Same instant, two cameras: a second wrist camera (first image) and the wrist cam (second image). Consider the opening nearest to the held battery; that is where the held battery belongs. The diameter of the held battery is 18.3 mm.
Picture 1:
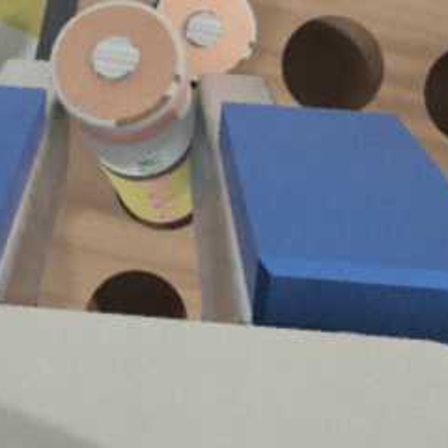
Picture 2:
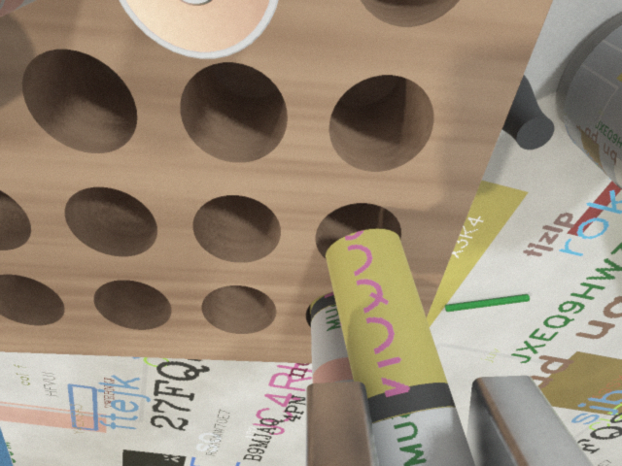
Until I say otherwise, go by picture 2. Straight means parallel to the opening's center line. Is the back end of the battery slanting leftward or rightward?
It slants rightward.
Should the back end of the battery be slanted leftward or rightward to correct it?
It should be slanted leftward.
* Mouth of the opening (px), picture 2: (358, 237)
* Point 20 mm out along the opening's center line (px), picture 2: (368, 298)
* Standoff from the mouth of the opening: 3.2 mm
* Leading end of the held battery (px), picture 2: (362, 248)
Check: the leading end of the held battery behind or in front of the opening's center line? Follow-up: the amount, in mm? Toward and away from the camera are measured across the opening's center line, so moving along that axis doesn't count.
Behind, 0.7 mm
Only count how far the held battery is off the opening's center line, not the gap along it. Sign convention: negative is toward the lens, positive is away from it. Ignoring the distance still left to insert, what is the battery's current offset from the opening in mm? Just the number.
0.7
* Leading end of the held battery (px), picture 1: (161, 177)
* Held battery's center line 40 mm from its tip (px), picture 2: (411, 424)
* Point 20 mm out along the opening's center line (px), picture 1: (168, 191)
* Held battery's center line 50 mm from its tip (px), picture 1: (130, 96)
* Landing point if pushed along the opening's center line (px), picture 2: (360, 239)
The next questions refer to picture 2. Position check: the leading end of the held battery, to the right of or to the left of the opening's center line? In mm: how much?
Right, 0.6 mm
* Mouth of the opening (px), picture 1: (164, 178)
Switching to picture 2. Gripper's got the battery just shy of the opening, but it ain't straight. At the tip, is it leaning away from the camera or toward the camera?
Toward
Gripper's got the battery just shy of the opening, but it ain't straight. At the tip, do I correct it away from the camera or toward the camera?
Away
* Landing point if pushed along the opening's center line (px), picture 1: (161, 175)
